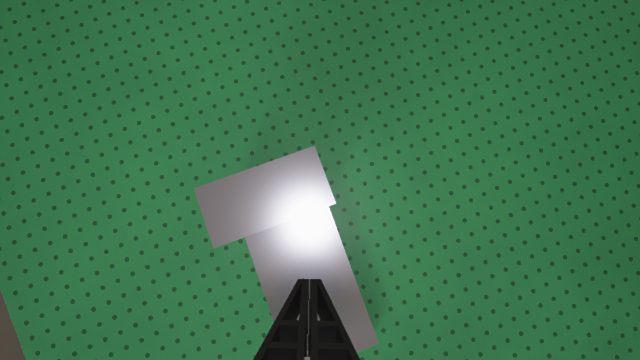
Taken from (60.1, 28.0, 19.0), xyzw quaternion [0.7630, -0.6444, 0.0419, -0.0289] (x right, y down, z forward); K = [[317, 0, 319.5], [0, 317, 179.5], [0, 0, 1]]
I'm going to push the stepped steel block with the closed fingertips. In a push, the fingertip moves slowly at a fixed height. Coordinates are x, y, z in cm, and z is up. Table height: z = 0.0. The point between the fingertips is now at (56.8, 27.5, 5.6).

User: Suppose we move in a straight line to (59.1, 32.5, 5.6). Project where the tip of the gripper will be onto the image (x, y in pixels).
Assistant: (200, 215)

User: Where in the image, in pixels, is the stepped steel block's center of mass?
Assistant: (290, 236)

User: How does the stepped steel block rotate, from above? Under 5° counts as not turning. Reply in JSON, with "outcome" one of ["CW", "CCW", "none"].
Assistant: {"outcome": "CW"}

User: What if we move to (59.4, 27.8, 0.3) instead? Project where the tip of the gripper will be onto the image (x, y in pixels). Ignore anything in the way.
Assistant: (312, 224)

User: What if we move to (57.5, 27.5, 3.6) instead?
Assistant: (312, 265)

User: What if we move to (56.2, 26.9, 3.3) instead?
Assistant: (318, 293)

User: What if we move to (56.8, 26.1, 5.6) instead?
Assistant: (341, 297)

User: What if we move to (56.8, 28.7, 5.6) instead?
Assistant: (281, 287)
